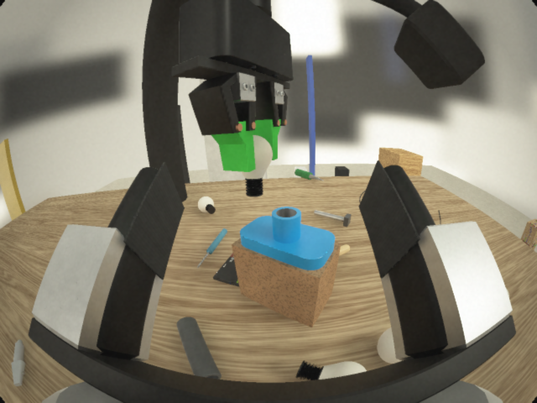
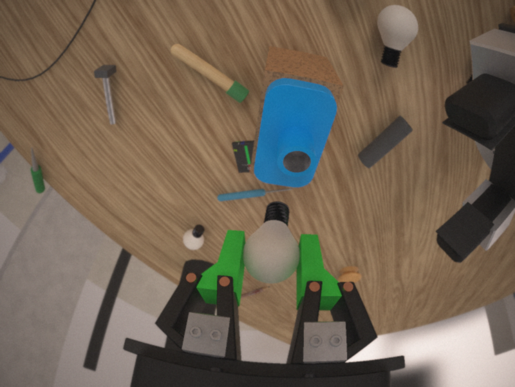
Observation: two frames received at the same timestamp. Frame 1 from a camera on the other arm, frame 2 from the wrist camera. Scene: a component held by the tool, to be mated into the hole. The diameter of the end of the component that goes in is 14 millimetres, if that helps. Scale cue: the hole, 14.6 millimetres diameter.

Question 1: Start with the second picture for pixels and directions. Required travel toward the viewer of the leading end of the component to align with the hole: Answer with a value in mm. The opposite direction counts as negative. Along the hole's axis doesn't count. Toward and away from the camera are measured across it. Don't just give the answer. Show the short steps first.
The second picture: leading end at (278, 208), hole at (296, 162)
The first picture: leading end at (254, 194), hole at (286, 212)
Let g be the gap along the axis, d the offset away from the second picture's camera, and s the offset to the right in the second picture
s ≈ -10.4 mm
In the second picture it looks 26.5 mm out along the axis: 0.63 g + 0.77 d + 0.05 s = 26.5
In the first picture it looks 14.6 mm out along the axis: 0.9 g + 0.14 d - 0.42 s = 14.6
Solving: g = 6.8 mm, d = 29.5 mm
So: +29.5
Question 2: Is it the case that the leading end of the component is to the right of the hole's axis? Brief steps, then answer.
Leading end at (278, 208), hole at (296, 162)
Gap along the axis ≈ 6.8 mm
Pushed straight in, it lands at (278, 199)
Its miss has a component of 18.5 px to the left
Scale that way ≈ 1.78 px/mm
Offset = 18.5 / 1.78 = 10.4 mm
So: no
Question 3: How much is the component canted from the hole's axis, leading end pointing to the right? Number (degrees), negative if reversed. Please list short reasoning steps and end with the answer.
Leading end at (278, 208)
30 mm back along its center line: (271, 252)
If it were straight, that would be at (276, 253)
The difference has a component of 4.5 px to the left
At about 1.94 px/mm, that's 4.5 / 1.94 = 2.3 mm
Its tail end leans asin(2.3 / 30) = 4° that way, so its leading end points to the right
So: +4
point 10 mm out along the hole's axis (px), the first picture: (286, 199)
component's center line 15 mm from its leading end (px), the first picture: (253, 175)
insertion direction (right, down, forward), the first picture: [0.05, 0.92, 0.39]
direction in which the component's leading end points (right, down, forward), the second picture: [0.16, -0.72, 0.67]
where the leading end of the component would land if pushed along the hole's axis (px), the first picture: (255, 202)
